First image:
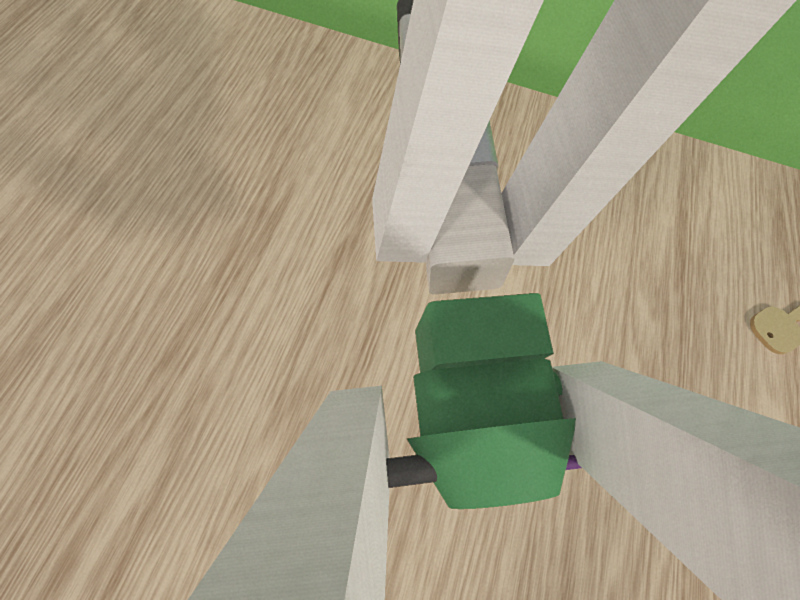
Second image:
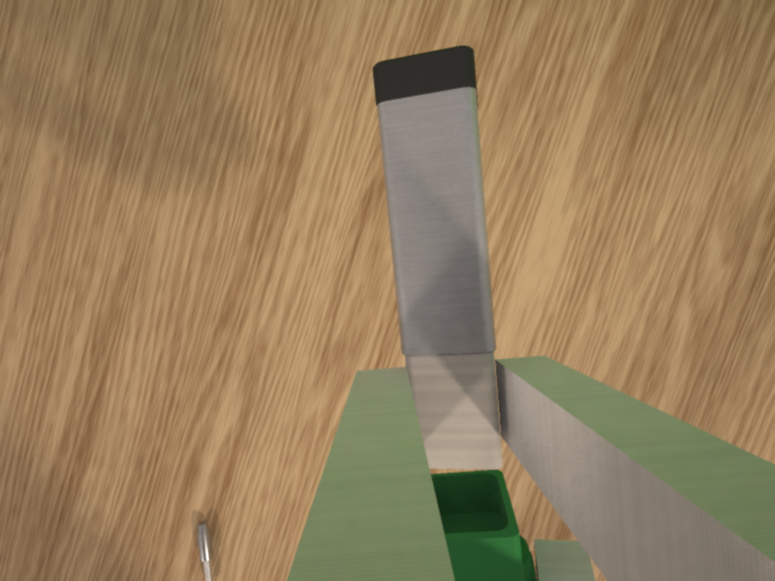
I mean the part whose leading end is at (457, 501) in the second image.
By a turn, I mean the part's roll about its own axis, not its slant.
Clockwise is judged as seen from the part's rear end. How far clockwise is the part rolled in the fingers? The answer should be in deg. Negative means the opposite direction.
7

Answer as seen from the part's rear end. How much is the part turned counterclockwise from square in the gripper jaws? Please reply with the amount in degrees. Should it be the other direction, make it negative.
-7

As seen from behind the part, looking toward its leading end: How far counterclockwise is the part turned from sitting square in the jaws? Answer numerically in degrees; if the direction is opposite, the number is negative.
-7
